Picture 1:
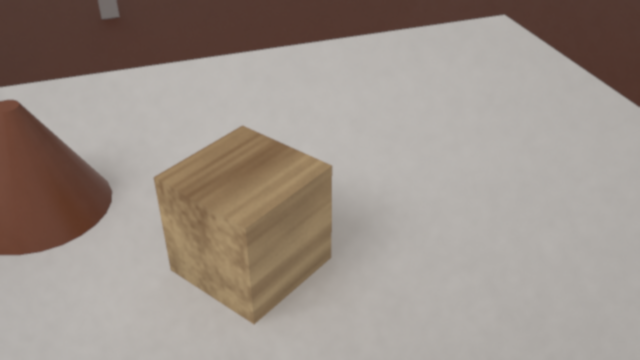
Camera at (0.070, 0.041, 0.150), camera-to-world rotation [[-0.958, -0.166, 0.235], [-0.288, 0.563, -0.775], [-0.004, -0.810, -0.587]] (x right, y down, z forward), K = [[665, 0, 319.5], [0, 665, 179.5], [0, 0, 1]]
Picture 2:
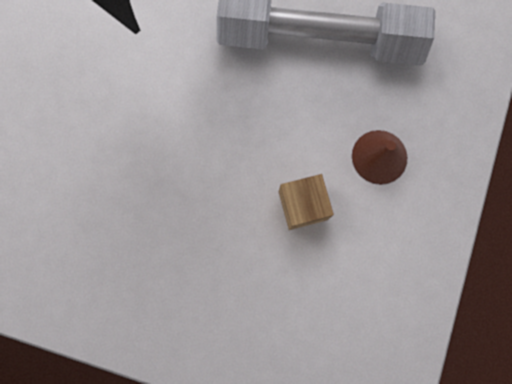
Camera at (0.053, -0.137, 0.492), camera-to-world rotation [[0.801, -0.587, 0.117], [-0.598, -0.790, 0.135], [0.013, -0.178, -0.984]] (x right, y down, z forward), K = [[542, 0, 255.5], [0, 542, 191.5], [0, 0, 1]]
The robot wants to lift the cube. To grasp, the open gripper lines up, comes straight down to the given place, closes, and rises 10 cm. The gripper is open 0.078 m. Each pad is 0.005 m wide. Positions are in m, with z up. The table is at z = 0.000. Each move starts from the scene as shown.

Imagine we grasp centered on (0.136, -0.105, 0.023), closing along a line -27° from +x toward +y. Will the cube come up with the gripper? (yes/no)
yes

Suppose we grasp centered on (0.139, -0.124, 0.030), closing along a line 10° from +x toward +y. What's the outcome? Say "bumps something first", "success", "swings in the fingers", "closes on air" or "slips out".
slips out

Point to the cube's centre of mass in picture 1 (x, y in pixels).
(248, 220)

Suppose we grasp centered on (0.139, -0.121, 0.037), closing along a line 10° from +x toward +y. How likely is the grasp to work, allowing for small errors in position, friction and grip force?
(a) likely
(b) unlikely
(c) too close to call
b

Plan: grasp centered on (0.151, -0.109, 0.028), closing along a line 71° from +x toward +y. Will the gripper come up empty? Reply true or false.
false

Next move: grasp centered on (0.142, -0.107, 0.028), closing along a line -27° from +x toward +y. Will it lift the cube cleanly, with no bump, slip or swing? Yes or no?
Yes

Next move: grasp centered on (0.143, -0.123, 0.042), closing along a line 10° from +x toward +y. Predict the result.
The fingers miss it, and close on air.

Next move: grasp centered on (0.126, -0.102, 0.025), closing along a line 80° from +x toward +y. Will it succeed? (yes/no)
yes

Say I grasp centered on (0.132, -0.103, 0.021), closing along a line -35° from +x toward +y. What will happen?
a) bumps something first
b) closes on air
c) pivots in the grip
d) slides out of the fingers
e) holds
e
